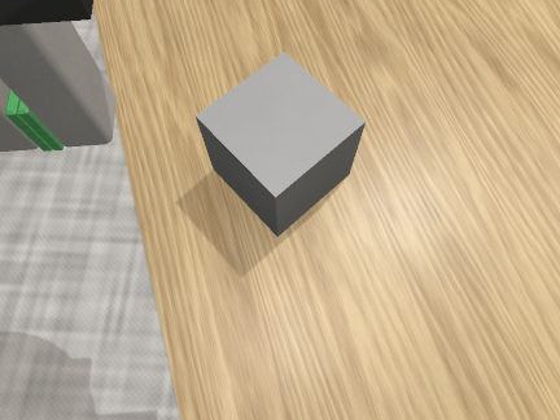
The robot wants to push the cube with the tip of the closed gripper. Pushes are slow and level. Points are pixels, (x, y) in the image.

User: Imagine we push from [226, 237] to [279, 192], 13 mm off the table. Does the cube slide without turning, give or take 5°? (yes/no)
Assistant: no
